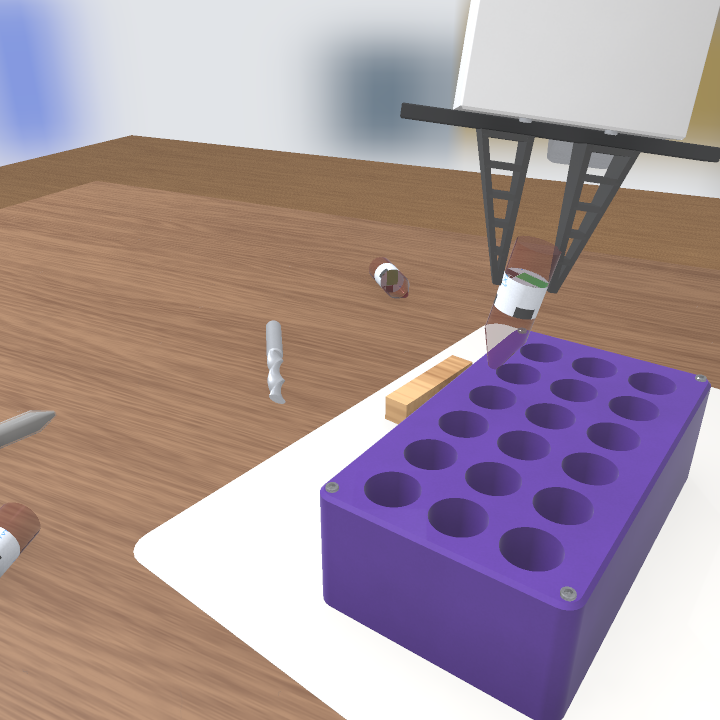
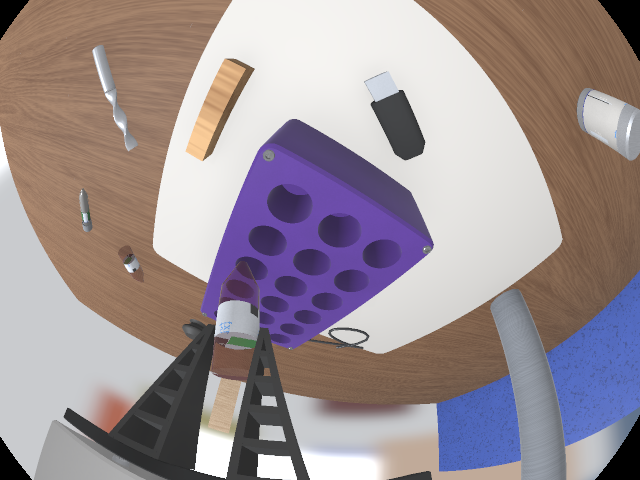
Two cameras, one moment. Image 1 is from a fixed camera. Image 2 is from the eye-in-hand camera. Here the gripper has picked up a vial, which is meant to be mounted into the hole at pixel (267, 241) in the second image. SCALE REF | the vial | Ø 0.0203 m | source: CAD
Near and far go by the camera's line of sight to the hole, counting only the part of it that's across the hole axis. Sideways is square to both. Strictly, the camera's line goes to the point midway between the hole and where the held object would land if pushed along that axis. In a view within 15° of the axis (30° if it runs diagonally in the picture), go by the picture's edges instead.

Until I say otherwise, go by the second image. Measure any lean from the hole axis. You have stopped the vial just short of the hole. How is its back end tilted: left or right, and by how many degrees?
Right, 12.5°
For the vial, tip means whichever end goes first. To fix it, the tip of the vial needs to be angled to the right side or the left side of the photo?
It needs to be angled to the right side.
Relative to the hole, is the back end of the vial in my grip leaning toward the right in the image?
Yes
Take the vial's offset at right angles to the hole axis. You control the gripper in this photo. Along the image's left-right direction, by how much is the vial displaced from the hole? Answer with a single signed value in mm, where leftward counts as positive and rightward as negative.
+8 mm
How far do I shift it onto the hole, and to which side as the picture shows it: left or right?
8 mm to the right
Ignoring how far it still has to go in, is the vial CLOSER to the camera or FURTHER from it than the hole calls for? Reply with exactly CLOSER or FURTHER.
FURTHER
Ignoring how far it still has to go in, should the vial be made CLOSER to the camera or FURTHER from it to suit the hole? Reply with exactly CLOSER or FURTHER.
CLOSER
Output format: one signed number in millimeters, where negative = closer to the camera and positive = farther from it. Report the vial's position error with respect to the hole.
16
